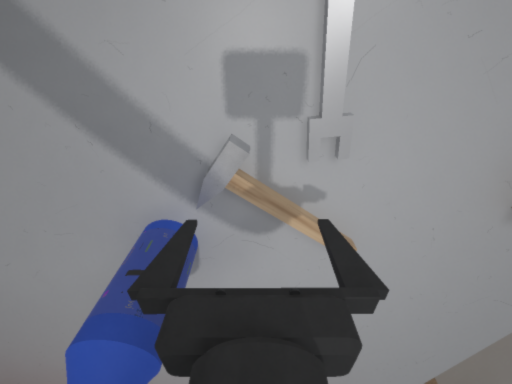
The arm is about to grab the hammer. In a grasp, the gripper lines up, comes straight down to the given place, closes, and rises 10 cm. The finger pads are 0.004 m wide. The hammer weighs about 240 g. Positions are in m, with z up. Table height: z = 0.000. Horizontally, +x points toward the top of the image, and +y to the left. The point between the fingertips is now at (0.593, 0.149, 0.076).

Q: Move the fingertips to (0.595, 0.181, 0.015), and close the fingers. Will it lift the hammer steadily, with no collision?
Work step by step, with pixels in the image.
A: Open fingertips: (177, 179) and (269, 178)
Their height above the table: 0.015 m
Way in: clear.
The fingers overlap it by 0.006 m from their tips.
Width at the pads: 0.040 m
Once gripped, the pads press on it about 35° from head-on.
Weight: about 240 g
Center of mass: (232, 176), 0.010 m horizontally from the middle of where it's gripped
The pads can hold that.
Answer: Yes

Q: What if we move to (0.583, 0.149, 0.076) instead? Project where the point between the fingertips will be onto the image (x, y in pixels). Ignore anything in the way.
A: (257, 231)

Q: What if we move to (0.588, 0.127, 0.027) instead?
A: (281, 192)

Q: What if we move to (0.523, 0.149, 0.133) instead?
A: (257, 354)

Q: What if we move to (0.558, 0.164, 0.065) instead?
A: (240, 244)
